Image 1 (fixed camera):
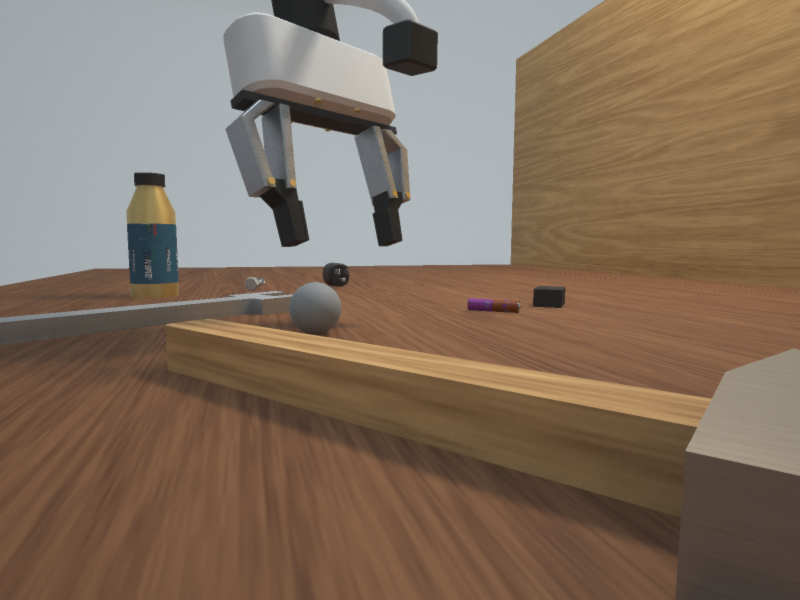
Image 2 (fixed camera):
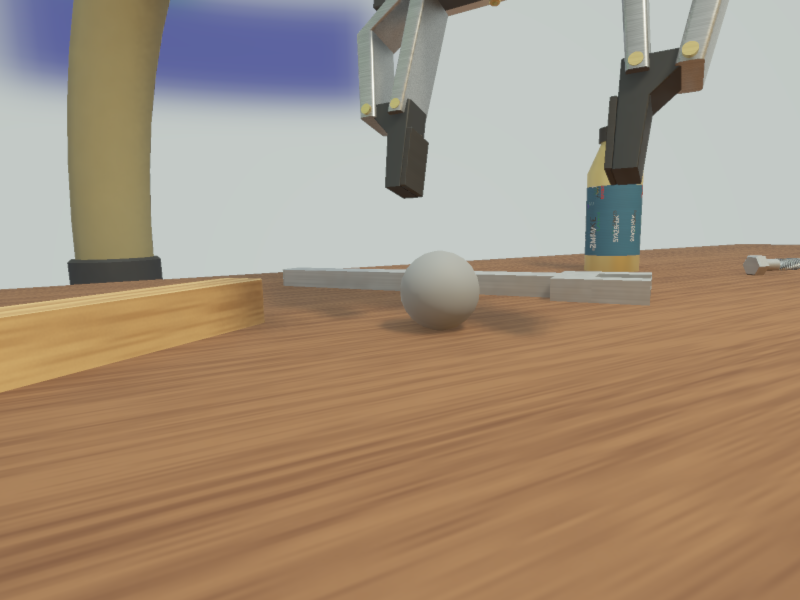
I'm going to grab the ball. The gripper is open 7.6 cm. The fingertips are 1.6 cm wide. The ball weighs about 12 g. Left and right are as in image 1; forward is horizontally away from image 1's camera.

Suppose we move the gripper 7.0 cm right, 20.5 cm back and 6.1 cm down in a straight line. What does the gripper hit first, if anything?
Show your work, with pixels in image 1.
Path of the gripper's tip: [347, 243] to [512, 450]
Height above the table: 5.9 cm to -0.2 cm
After 13.2 cm, a finger hits the hammer at [329, 337].
Answer: The hammer
